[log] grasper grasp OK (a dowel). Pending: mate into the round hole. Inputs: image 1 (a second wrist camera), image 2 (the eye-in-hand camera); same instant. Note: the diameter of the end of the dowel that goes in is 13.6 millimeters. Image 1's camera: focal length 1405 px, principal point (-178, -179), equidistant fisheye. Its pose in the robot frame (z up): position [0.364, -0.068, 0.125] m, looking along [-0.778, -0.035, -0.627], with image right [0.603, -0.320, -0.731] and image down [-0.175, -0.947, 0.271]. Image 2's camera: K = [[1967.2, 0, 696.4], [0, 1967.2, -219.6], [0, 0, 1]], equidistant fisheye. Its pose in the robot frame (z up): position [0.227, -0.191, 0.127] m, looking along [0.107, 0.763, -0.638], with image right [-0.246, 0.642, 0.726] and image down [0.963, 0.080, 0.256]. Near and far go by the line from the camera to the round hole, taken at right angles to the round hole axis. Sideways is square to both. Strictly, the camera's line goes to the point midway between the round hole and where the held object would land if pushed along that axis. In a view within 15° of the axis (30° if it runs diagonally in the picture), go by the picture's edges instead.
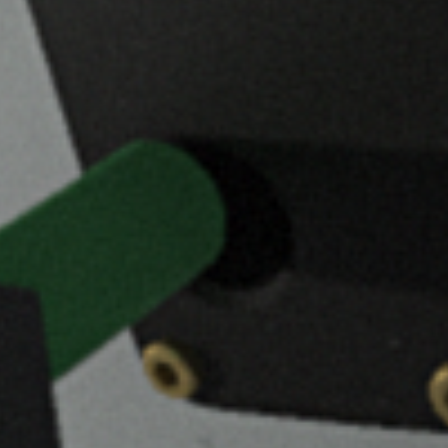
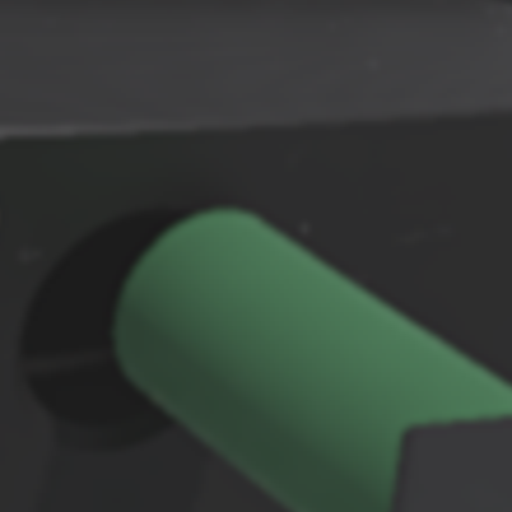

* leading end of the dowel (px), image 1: (163, 207)
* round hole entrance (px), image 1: (212, 226)
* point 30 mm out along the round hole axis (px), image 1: (0, 398)
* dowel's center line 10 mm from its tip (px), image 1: (97, 255)
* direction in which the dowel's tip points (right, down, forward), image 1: [0.74, -0.23, 0.63]
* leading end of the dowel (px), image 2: (200, 304)
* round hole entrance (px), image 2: (133, 333)
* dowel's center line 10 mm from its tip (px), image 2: (295, 375)
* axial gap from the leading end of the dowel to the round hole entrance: 2.4 mm
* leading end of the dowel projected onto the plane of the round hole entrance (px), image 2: (180, 288)
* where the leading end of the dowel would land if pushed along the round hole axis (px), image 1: (178, 195)

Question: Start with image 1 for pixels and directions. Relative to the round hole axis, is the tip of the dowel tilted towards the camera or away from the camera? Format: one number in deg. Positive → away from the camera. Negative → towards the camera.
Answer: 1.5

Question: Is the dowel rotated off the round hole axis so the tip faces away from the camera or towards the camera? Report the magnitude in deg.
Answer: 1.5° away

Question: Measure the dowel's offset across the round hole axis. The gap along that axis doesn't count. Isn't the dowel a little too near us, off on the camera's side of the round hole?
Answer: No

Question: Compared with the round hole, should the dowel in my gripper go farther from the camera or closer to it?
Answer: It should go closer to the camera.

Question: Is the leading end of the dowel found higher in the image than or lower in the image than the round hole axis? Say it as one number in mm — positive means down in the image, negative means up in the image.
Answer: -4.3

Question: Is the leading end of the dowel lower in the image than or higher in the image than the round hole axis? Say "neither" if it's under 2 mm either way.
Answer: higher
